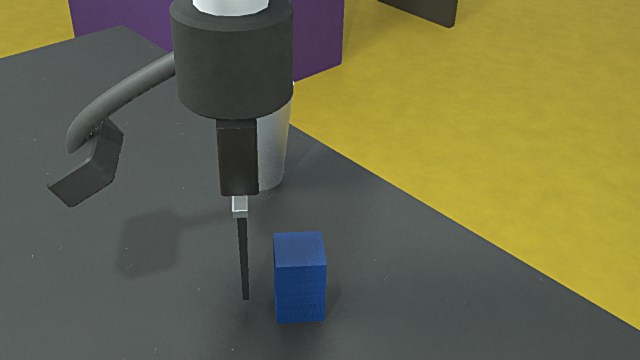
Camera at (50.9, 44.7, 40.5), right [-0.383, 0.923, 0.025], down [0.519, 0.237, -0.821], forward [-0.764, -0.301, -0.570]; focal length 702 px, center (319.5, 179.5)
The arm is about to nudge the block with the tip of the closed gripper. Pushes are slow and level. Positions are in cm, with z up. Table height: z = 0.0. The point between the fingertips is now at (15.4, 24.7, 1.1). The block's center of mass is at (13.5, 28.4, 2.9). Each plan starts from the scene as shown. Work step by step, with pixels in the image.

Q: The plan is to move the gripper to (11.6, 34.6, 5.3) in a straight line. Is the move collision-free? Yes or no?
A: Path of the gripper's tip: (245, 296) to (383, 261)
Height above the table: 1.1 cm to 5.3 cm
After 2.2 cm, a finger hits the block at (274, 250).
Answer: No

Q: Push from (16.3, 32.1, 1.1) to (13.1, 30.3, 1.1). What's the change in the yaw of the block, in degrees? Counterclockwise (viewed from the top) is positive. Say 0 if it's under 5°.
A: Center of mass: (298, 277)
Path: (327, 331) to (321, 297)
Looking along the push, its line passes 1.8 cm right of the center of mass.
Pushing on the right turns it counterclockwise.
Answer: 39
